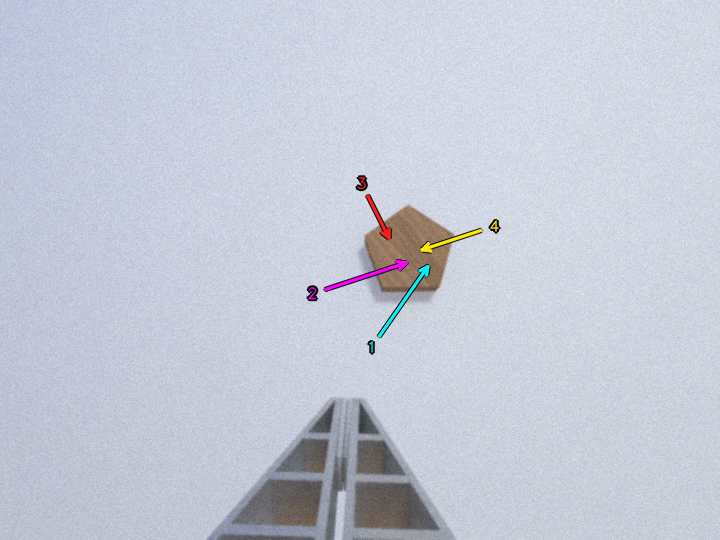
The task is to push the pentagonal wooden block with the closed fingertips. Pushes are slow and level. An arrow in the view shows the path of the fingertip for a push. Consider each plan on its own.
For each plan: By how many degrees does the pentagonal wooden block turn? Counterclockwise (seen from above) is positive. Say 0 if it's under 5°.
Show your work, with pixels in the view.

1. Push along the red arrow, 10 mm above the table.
Center of mass: [408, 252]
Path: [367, 195] to [389, 237]
Looking along the push, its line passes 7 mm right of the center of mass.
Pushing on the right turns it counterclockwise.
Answer: 16

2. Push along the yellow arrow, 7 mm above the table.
Center of mass: [408, 252]
Path: [480, 230] to [422, 249]
Looking along the push, its line passes 1 mm left of the center of mass.
That leaves almost no lever to turn it.
Answer: 0
